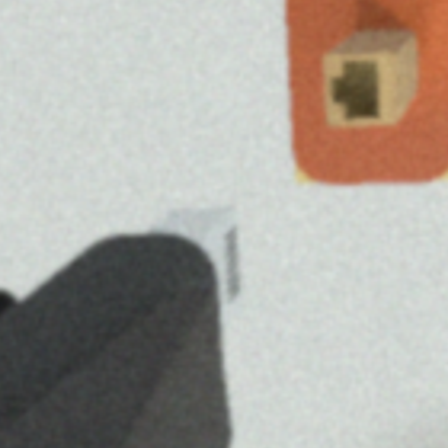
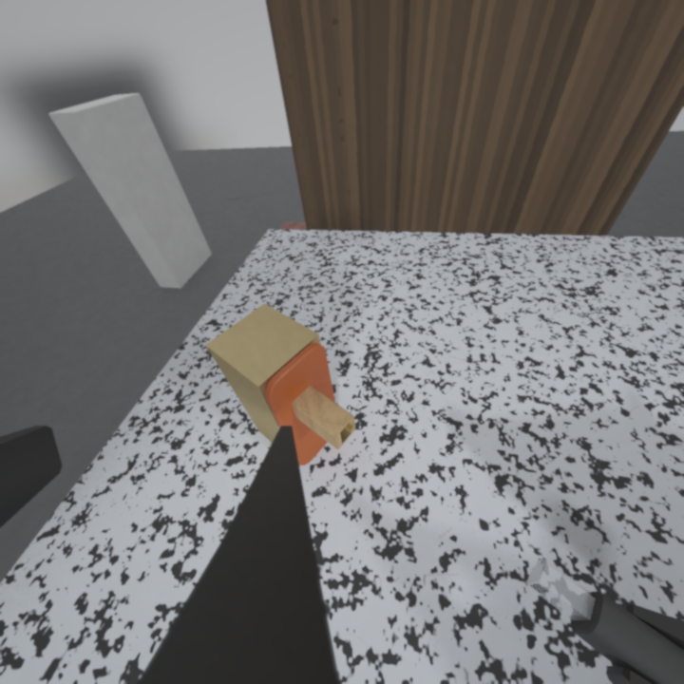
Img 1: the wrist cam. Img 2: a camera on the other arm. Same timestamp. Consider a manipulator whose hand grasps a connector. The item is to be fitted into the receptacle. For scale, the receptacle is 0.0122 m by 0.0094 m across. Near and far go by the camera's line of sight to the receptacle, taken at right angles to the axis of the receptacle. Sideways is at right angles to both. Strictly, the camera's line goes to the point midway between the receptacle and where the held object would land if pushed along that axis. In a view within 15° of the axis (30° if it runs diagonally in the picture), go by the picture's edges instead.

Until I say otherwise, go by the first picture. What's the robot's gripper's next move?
It's lined up and straight, so guide it straight in.

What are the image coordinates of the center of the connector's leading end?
(208, 256)

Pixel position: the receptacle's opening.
(361, 89)

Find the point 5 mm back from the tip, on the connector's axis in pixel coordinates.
(191, 275)

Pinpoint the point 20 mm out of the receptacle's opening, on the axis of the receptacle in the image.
(339, 113)

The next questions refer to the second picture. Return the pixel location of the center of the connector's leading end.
(535, 573)

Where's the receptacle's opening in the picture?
(345, 433)

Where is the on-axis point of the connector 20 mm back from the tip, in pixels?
(602, 624)

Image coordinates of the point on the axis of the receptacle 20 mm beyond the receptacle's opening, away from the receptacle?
(379, 458)

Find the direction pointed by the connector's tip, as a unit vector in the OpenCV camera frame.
[-0.76, -0.43, 0.49]

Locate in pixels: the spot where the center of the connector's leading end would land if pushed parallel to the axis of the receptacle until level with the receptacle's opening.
(345, 433)

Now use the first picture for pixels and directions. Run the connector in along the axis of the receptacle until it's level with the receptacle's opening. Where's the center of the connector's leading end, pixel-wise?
(361, 88)
